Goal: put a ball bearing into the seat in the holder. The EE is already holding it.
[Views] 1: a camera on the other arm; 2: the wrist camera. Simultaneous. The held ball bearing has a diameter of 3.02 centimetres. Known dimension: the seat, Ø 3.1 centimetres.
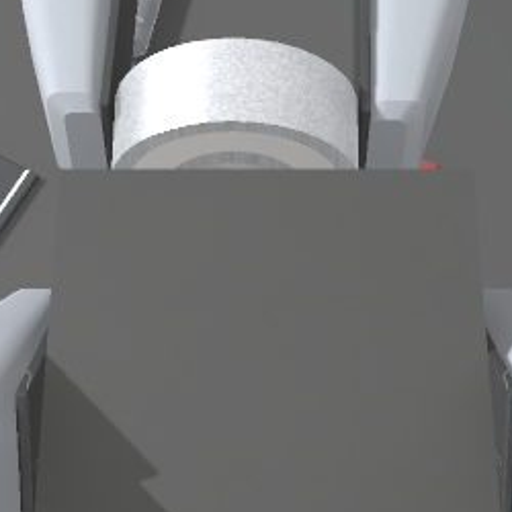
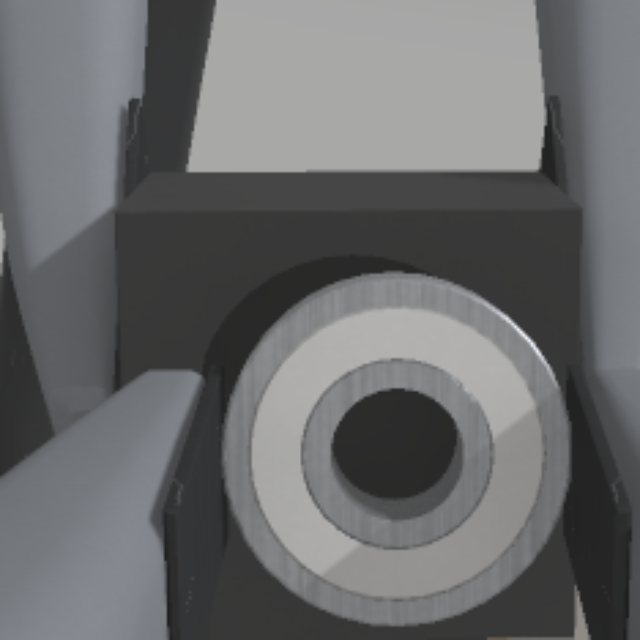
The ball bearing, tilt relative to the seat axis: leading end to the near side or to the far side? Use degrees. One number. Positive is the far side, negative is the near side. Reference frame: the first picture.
5
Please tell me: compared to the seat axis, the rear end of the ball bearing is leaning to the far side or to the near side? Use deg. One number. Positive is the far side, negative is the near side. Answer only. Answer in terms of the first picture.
-5
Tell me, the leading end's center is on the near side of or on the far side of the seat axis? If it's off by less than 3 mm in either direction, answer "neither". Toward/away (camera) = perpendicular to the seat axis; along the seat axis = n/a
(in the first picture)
neither
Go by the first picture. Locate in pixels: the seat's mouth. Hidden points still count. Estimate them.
(263, 263)
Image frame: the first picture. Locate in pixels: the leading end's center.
(235, 185)
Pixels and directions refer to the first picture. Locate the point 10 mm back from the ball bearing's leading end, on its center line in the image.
(236, 115)
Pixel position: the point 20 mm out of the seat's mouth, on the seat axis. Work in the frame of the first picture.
(263, 126)
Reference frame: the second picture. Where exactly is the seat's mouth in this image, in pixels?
(354, 414)
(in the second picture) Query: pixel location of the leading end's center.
(394, 437)
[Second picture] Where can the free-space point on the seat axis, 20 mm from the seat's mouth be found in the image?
(357, 462)
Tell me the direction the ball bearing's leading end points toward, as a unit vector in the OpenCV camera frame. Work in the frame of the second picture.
[-0.03, -0.15, 0.99]
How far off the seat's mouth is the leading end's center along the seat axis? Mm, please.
10.9 mm
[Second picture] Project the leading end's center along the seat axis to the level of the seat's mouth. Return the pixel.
(390, 413)
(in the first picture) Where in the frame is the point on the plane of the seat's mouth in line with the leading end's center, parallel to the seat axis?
(234, 263)
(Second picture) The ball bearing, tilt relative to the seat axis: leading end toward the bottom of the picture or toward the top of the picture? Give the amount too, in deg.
down, 5 deg
